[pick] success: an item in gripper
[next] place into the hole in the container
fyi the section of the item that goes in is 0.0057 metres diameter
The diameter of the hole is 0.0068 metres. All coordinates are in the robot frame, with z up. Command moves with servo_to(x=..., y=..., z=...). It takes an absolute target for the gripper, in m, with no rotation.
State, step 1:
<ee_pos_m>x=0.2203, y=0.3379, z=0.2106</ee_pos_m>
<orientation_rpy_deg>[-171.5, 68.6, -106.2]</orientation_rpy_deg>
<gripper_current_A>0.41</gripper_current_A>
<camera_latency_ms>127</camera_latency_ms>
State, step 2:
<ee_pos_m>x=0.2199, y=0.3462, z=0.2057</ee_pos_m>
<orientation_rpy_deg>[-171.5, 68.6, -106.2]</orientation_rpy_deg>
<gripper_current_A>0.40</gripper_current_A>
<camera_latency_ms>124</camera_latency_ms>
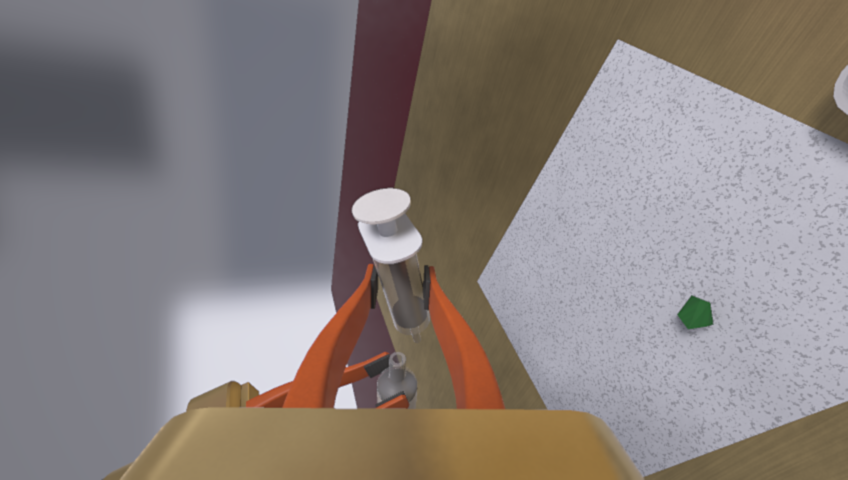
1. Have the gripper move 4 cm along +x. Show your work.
Now at x=0.2199, y=0.3462, z=0.2057
Move by x=0.0400, y=0.0000, z=0.0000
x: 0.2199 + 0.0400 = 0.2599
y: 0.3462 + 0.0000 = 0.3462
z: 0.2057 + 0.0000 = 0.2057
=> servo_to(x=0.2599, y=0.3462, z=0.2057)
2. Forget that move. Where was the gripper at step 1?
x=0.2203, y=0.3379, z=0.2106
